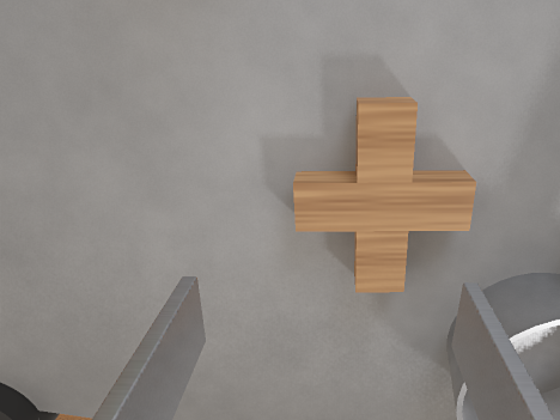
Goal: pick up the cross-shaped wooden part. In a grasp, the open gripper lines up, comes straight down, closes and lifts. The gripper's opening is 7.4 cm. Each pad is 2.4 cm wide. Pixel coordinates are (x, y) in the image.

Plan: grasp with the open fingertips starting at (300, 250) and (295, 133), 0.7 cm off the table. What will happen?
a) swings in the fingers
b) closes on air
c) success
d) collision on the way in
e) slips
c
